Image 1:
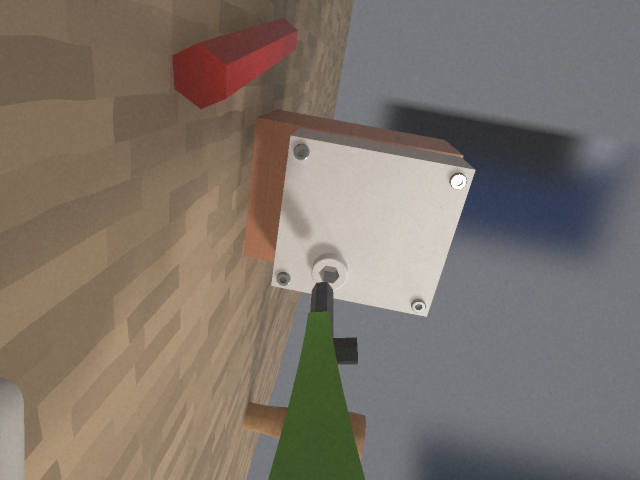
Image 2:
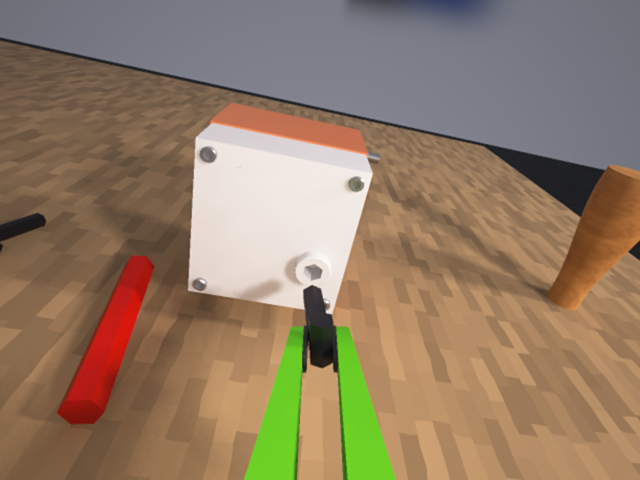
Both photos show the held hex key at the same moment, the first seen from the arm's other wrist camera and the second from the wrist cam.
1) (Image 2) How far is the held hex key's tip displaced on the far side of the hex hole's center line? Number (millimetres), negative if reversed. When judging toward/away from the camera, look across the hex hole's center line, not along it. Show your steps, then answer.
Image 2: leading end at [312, 293], hex hole at [312, 272]
Image 1: leading end at [322, 289], hex hole at [329, 274]
Let g be the gap along the axis, d the offset away from image 2's camera, and s the offset to the right in image 2
s ≈ 0.0 mm
In image 2 it looks 8.6 mm out along the axis: 0.56 g + 0.83 d = 8.6
In image 1 it looks -1.7 mm across the axis (right is positive): -0.99 d + 0.16 s = -1.7
Solving: g = 12.8 mm, d = 1.7 mm
Final answer: 1.7

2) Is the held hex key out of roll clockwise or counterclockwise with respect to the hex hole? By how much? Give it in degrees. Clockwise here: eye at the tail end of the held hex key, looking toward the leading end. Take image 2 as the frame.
12° counterclockwise

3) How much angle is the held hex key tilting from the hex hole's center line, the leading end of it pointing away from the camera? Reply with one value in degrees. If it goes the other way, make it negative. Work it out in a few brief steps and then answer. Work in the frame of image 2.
Leading end at [312, 293]
30 mm back along its center line: [319, 339]
If it were straight, that would be at [310, 344]
The difference has a component of 5.2 px toward the camera
At about 2.1 px/mm, that's 5.2 / 2.1 = 2.5 mm
Its tail end leans asin(2.5 / 30) = 5° that way, so its leading end points away from the camera
Final answer: 5

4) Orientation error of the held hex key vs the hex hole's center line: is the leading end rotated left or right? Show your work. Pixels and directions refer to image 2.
Leading end at [312, 293]
30 mm back along its center line: [319, 339]
If it were straight, that would be at [310, 344]
The difference has a component of 8.7 px right
At about 2.83 px/mm, that's 8.7 / 2.83 = 3.1 mm
Its tail end leans asin(3.1 / 30) = 6° that way, so its leading end points left
Final answer: Left
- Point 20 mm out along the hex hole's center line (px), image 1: [324, 298]
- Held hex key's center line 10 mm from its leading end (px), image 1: [322, 304]
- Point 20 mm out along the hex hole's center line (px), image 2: [311, 300]
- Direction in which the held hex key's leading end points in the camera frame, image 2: [-0.10, -0.41, 0.90]
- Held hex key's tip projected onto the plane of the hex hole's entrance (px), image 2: [312, 275]
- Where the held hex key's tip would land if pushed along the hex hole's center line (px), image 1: [325, 274]
